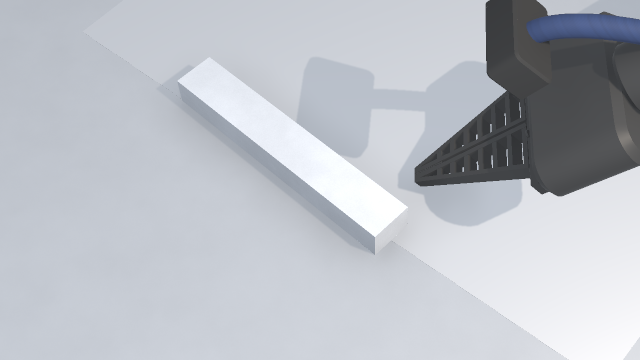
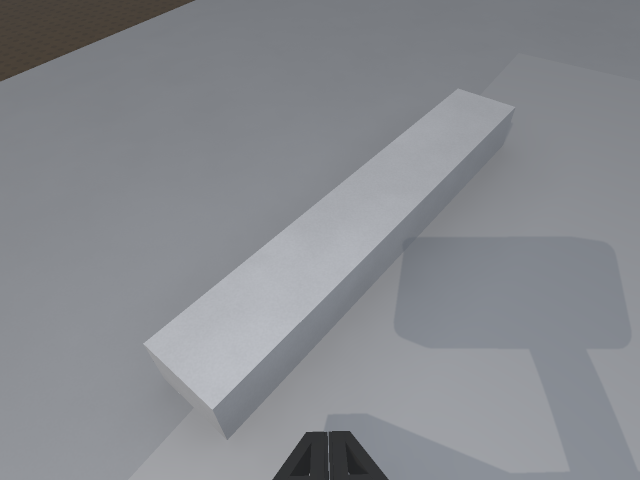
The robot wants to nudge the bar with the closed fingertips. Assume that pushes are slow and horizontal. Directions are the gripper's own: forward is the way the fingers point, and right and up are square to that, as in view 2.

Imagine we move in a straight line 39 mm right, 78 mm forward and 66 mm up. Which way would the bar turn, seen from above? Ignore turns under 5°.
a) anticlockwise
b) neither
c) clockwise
b
